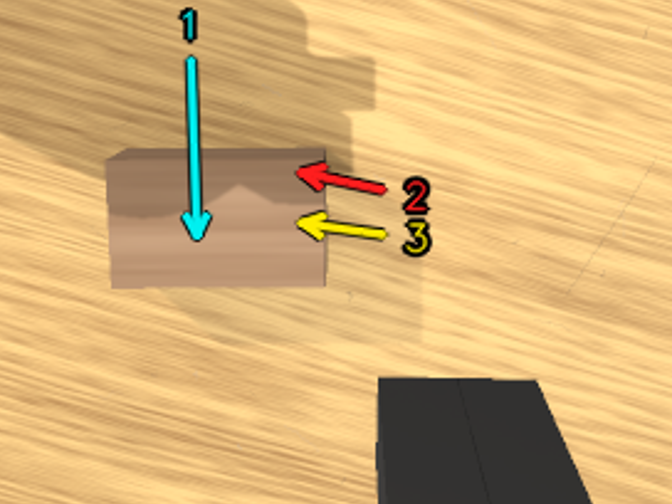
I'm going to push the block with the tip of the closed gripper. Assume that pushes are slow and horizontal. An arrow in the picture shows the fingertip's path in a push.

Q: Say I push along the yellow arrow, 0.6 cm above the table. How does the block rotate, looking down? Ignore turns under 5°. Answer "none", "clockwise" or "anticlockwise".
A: none
